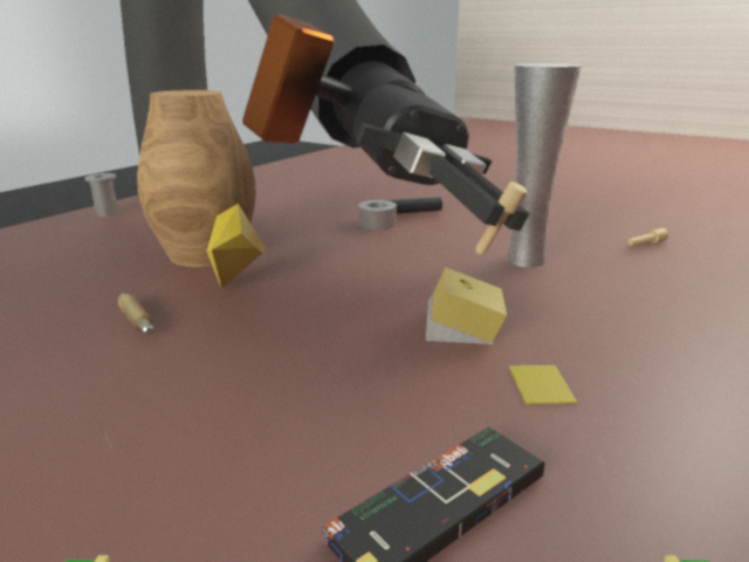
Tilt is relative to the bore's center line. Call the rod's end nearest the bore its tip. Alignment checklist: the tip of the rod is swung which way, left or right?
left
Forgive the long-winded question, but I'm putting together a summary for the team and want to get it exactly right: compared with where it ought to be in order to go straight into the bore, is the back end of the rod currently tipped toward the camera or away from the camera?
Toward
